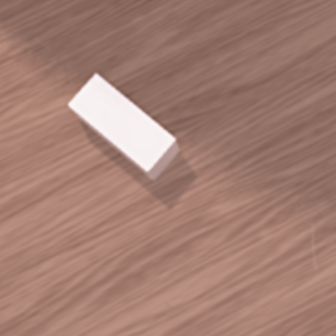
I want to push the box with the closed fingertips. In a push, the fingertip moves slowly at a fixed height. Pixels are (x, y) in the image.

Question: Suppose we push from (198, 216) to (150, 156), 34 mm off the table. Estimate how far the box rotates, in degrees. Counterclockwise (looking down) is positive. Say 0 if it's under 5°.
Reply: 0
